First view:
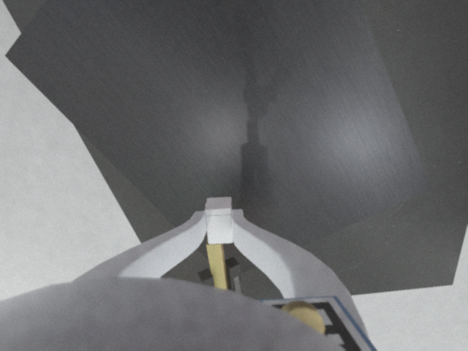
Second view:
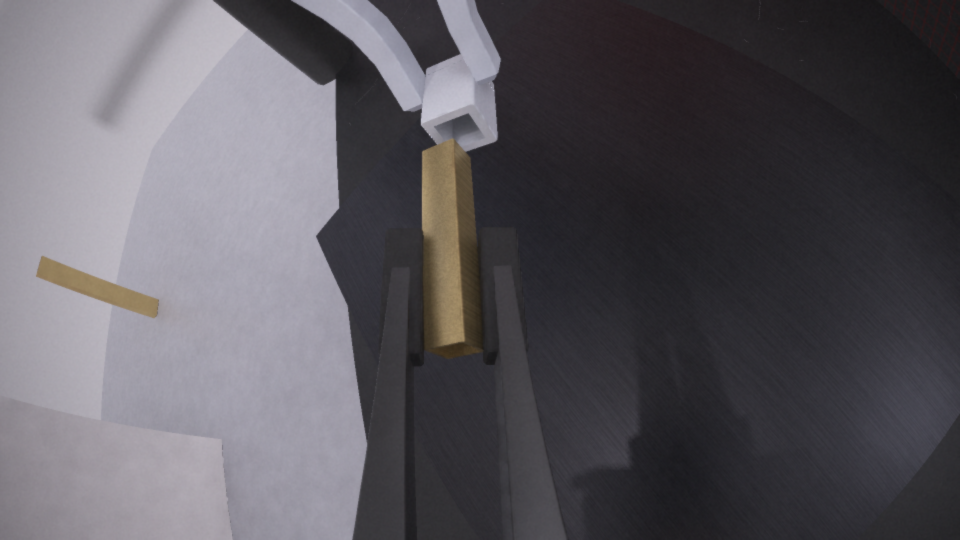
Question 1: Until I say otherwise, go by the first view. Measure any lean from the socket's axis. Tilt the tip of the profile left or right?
Right
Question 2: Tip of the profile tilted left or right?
Left
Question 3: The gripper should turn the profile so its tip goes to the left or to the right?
So the tip goes to the right.
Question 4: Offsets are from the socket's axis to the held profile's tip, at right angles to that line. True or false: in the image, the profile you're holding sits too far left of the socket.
True
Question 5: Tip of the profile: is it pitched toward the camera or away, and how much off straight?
Toward, 2°
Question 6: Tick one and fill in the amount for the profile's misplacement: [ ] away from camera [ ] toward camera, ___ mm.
Away from camera, 3 mm
